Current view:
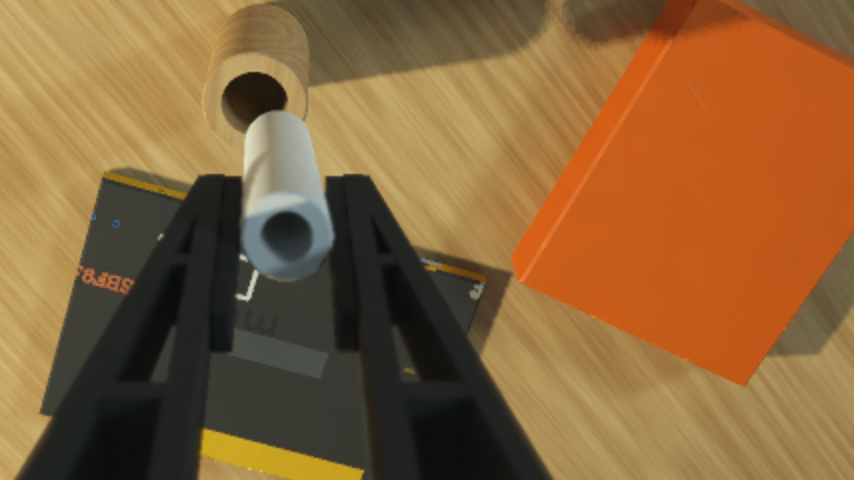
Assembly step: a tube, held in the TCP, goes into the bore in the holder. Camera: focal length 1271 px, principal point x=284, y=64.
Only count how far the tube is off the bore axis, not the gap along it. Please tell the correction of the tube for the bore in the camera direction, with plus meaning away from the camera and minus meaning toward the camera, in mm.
-4 mm
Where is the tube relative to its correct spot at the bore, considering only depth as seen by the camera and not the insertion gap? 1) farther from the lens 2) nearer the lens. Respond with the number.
1
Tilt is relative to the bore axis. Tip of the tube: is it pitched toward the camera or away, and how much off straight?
Away, 11°
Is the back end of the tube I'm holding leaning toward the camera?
Yes.
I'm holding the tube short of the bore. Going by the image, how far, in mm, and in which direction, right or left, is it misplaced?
5 mm, right
